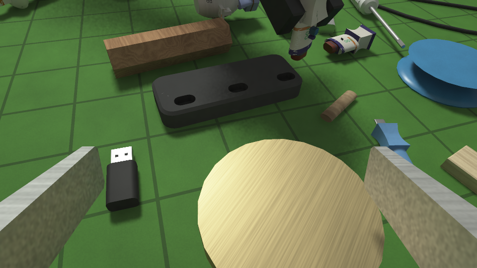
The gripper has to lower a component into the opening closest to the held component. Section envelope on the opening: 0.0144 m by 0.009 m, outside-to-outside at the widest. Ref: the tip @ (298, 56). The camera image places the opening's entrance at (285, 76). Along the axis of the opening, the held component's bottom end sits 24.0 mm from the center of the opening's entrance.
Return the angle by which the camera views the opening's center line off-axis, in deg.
55
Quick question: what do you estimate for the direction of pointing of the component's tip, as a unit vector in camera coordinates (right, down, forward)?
[-0.03, 0.67, 0.74]
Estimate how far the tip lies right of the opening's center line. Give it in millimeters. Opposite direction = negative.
5.3
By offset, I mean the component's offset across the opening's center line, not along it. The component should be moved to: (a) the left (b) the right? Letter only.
a
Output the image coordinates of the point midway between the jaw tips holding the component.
(311, 21)
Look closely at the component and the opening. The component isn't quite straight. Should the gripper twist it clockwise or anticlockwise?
clockwise
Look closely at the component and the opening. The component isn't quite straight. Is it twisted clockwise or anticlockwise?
anticlockwise
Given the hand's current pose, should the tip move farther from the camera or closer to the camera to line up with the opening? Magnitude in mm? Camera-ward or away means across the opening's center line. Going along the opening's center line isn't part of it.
9.0 mm farther
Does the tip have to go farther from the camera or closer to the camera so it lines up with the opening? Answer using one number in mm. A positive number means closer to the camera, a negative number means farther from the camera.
-9.0
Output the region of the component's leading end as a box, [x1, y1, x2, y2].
[290, 51, 305, 60]
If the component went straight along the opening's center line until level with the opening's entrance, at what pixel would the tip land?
(291, 85)
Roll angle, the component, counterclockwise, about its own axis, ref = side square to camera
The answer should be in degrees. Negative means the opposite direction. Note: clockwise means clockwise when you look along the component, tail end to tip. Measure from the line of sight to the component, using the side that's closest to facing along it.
-28
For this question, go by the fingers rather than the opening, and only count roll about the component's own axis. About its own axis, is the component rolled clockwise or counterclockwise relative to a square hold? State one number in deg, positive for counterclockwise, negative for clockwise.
17
